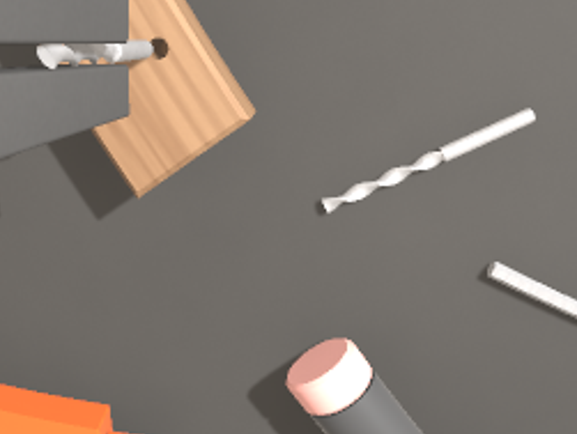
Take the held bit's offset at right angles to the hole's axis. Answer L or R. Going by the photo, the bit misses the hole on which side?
L

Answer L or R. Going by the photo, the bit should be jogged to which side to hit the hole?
R
